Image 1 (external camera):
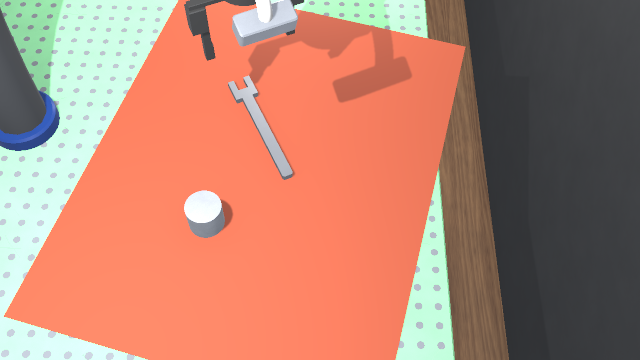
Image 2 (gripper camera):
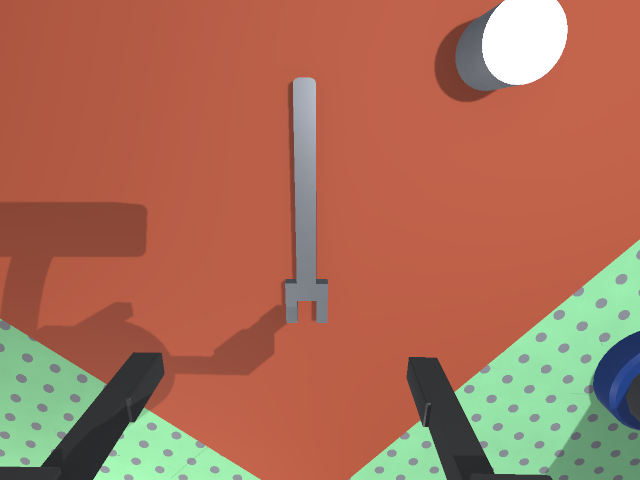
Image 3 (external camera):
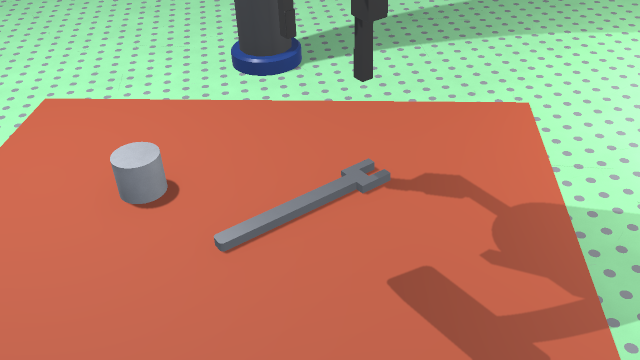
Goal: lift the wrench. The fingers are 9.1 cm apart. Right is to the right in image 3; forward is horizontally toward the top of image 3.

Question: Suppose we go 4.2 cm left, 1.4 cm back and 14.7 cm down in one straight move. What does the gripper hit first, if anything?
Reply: The table
